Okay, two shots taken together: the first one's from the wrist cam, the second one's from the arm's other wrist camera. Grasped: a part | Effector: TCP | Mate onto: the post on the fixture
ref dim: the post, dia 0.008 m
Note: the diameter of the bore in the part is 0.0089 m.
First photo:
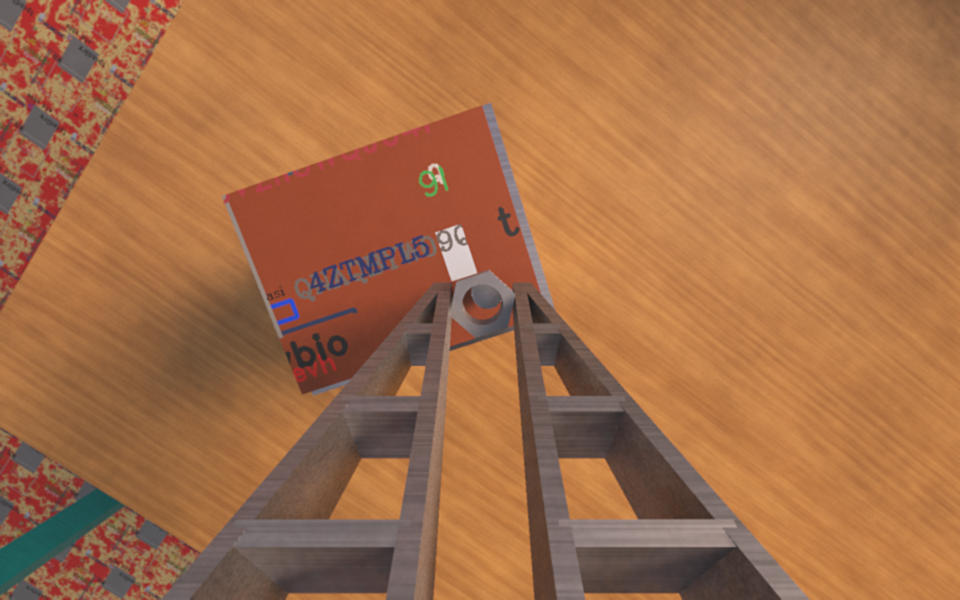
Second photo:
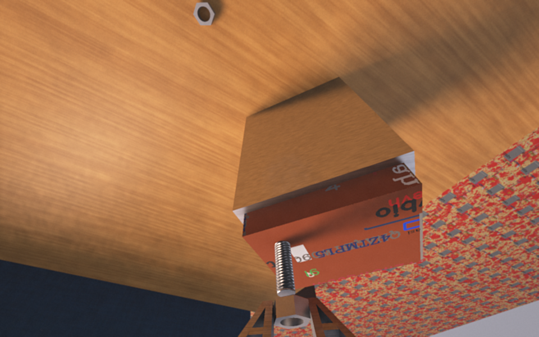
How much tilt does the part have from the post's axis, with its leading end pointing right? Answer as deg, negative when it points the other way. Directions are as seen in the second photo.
0
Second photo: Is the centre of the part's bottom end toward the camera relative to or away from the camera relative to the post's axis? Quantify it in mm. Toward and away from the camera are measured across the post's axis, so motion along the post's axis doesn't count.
Toward, 1 mm
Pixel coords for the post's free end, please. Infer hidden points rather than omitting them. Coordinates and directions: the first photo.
[487, 293]
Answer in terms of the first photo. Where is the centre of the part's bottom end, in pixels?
[482, 300]
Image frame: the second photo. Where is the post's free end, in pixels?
[286, 293]
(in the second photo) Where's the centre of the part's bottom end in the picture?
[290, 302]
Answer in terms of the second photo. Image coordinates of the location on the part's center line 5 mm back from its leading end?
[291, 316]
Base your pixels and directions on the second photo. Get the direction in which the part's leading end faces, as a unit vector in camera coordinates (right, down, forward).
[-0.02, -0.61, 0.79]
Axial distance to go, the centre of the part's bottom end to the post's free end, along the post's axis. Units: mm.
4 mm
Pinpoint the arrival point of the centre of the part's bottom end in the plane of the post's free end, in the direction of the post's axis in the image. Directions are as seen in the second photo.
[289, 292]
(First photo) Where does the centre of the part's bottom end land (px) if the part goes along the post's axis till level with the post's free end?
[482, 298]
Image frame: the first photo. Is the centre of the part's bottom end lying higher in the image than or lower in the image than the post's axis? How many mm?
Lower, 1 mm
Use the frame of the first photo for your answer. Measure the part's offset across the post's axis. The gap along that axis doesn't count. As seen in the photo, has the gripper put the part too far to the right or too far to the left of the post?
It has put it too far to the left.
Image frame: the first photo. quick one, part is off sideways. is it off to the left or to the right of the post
to the left
